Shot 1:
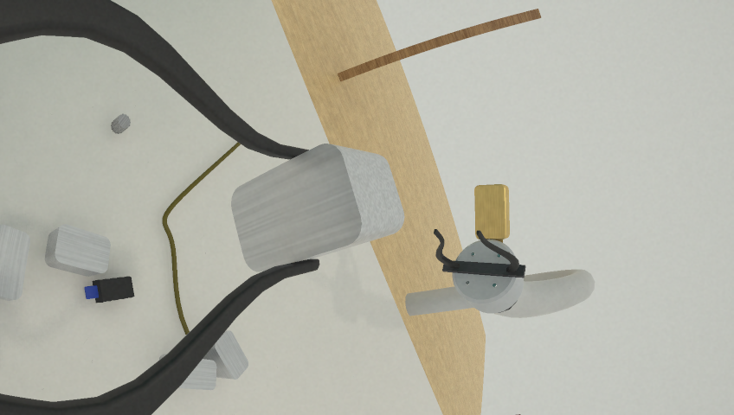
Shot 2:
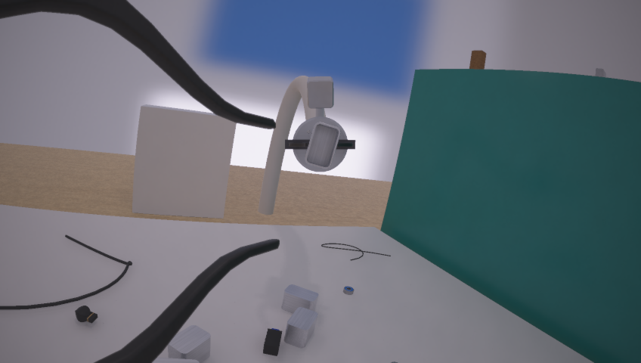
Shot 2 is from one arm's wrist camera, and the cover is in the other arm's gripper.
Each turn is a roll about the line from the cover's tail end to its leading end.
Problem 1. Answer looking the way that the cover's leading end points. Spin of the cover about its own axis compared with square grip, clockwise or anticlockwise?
anticlockwise
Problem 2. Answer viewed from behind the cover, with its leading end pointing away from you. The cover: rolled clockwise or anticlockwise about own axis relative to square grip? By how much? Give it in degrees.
16 degrees anticlockwise
